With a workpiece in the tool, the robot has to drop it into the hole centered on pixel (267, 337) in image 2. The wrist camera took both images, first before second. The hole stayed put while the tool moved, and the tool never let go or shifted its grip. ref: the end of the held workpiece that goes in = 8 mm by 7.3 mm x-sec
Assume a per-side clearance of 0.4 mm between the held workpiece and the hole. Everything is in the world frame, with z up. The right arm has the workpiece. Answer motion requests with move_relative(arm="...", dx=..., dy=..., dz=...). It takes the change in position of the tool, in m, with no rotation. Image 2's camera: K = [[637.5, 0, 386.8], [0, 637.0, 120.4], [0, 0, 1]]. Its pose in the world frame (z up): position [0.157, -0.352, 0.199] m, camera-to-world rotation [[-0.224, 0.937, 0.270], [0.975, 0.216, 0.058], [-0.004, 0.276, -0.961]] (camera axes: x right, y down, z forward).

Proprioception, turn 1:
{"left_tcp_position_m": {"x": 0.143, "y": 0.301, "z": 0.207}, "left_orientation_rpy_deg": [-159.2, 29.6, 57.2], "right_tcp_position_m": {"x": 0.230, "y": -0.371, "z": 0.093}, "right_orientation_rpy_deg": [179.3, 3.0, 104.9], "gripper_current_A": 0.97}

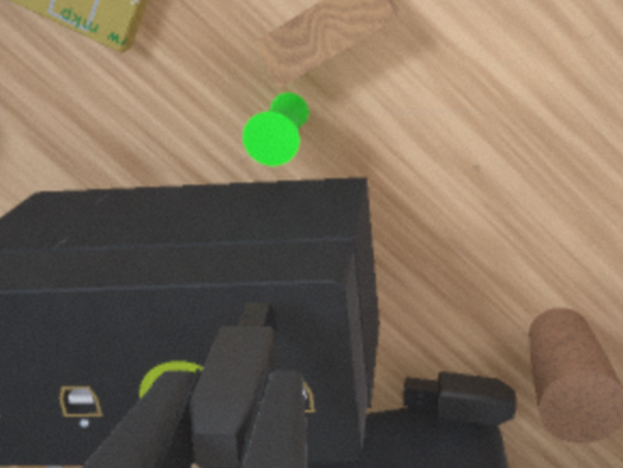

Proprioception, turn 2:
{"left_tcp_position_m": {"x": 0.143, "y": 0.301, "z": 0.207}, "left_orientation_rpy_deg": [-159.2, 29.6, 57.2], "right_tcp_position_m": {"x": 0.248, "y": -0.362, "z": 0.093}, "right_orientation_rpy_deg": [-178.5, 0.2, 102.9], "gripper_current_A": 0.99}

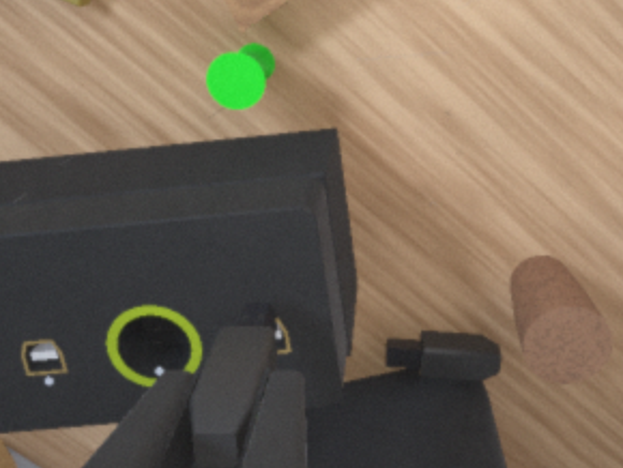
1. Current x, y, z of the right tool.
{"x": 0.248, "y": -0.362, "z": 0.093}

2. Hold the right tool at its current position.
move_relative(arm="right", dx=0.000, dy=0.000, dz=0.000)

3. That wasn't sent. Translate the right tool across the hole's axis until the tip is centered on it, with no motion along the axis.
move_relative(arm="right", dx=0.010, dy=0.003, dz=0.000)
